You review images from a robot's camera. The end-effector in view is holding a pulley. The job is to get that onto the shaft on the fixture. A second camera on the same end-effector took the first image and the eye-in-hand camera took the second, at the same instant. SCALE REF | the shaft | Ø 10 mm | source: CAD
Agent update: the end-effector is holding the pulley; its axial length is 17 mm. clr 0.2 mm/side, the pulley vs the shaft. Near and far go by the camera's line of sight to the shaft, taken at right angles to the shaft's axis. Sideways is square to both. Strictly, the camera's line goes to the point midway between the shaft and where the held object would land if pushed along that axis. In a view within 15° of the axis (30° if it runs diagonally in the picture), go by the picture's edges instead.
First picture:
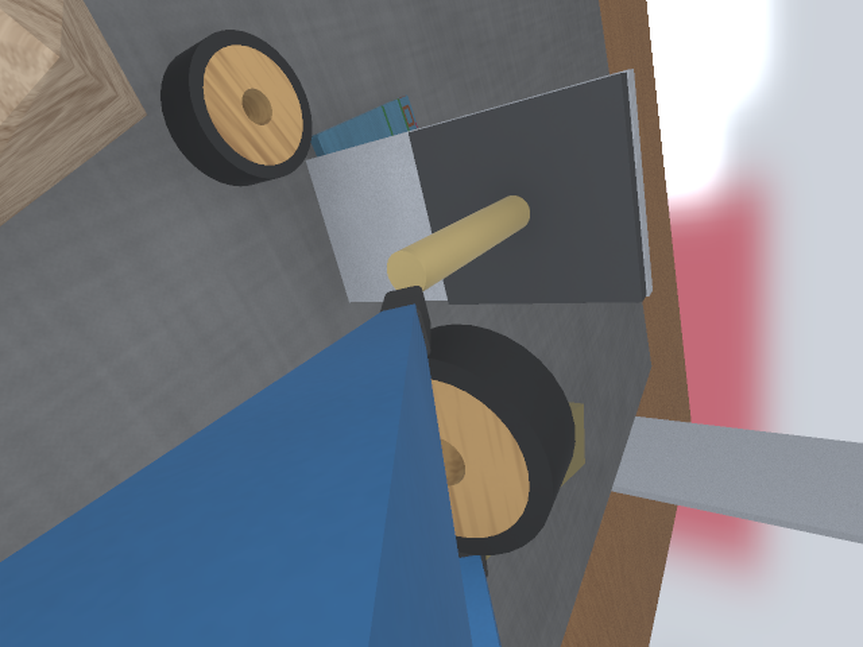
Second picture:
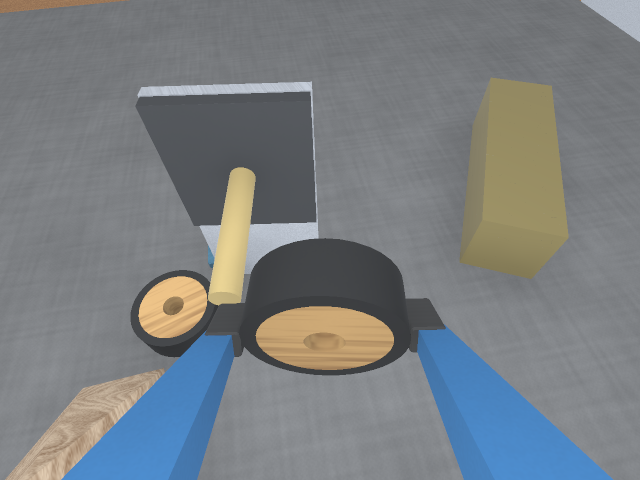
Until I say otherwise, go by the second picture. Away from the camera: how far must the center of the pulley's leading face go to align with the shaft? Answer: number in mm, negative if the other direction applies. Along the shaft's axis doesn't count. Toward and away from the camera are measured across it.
+15.5
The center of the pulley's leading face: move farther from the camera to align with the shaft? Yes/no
yes
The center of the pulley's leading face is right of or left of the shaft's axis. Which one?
right
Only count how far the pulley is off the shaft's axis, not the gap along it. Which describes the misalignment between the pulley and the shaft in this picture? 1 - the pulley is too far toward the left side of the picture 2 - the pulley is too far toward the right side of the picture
2
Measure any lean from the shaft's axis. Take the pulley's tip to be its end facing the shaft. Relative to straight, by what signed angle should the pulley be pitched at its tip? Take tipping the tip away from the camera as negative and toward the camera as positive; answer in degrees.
+5°
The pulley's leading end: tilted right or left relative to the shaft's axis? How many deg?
right, 4°
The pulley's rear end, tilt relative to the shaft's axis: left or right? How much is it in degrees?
left, 4°
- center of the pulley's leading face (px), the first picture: [475, 415]
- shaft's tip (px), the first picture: [405, 274]
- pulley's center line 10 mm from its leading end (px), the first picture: [454, 441]
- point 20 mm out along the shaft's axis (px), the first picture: [339, 311]
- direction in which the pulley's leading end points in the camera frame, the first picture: [0.47, -0.36, 0.81]
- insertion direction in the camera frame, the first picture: [0.54, -0.40, 0.73]
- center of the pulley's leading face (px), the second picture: [326, 286]
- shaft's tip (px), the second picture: [224, 299]
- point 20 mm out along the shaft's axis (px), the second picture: [214, 365]
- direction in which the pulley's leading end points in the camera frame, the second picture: [0.03, -0.75, 0.66]
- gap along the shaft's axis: 2.5 mm
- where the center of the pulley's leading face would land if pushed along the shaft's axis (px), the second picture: [325, 279]
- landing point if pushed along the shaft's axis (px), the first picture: [480, 409]
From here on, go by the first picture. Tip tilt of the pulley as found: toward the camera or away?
As found, the tip is tilted 7° away from the camera.
